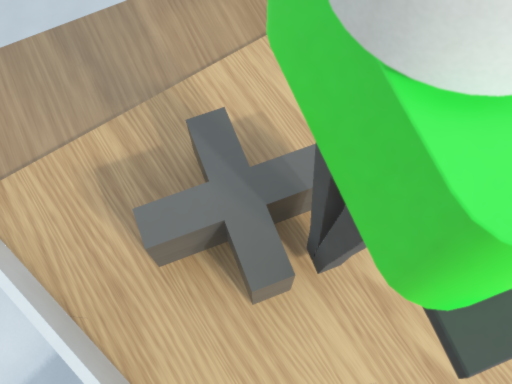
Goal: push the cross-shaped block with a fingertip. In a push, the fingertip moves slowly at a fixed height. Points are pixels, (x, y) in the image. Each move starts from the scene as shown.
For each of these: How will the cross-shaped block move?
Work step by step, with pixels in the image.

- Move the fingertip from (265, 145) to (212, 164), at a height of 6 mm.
Center of mass: (238, 205)
Looking along the push, its line passes 30 mm right of the center of mass.
Pushing on the right turns it counterclockwise.
Answer: It slides, and turns counterclockwise by about 20° (seen from above).

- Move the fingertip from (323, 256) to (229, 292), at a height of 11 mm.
Center of mass: (238, 205)
Looking along the push, its line passes 36 mm left of the center of mass.
Pushing on the left turns it clockwise.
Answer: It slides, and turns clockwise by about 35° (seen from above).

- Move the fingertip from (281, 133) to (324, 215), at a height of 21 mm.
Center of mass: (238, 205)
Looking along the push, its line passes 34 mm left of the center of mass.
Pushing on the left turns it clockwise.
Answer: It slides, and turns clockwise by about 40° (seen from above).

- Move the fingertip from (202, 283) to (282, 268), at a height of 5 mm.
Center of mass: (238, 205)
Looking along the push, its line passes 31 mm right of the center of mass.
Pushing on the right turns it counterclockwise.
Answer: It slides, and turns counterclockwise by about 30° (seen from above).

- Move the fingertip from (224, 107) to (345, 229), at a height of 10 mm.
Center of mass: (238, 205)
Looking along the push, its line passes 32 mm left of the center of mass.
Pushing on the left turns it clockwise.
Answer: It slides, and turns clockwise by about 50° (seen from above).
